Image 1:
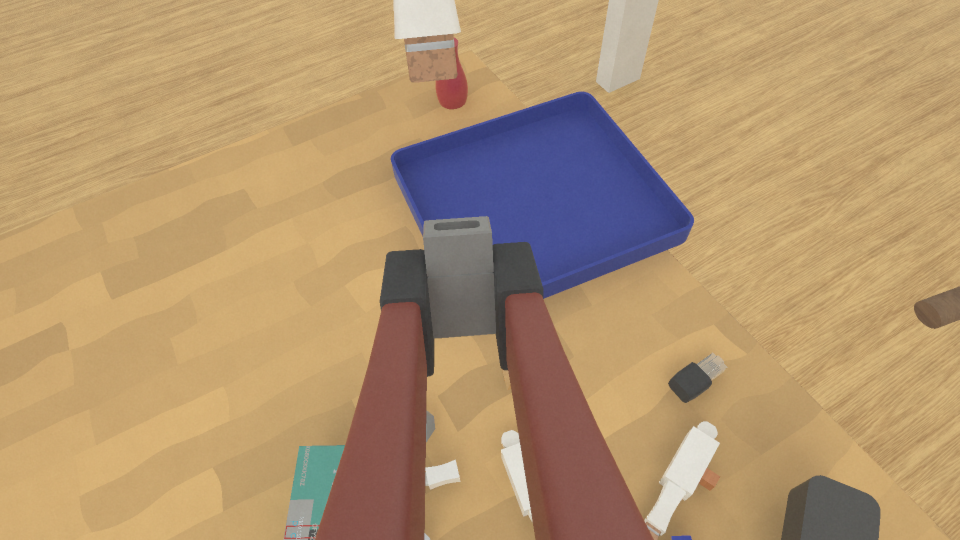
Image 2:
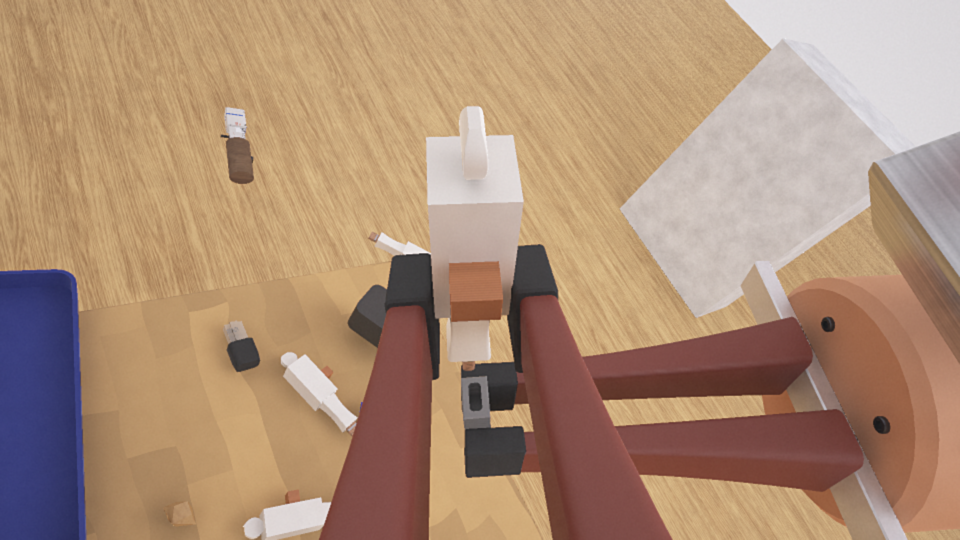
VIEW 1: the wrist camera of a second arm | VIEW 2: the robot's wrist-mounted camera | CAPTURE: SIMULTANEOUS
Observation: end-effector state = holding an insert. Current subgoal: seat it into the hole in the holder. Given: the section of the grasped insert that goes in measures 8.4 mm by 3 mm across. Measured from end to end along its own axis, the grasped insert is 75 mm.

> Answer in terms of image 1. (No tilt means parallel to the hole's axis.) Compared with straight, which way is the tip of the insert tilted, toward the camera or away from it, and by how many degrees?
Away from the camera, 3.4°
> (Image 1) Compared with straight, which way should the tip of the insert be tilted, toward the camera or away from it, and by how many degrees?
Toward the camera, 3.4°
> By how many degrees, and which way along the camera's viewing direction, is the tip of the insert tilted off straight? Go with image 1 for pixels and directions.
3.4° away from the camera
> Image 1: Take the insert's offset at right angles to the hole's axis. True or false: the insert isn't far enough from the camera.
False
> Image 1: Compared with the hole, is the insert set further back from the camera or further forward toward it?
Further back
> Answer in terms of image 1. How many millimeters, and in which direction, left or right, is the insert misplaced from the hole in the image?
2 mm, left
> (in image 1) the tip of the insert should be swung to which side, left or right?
left
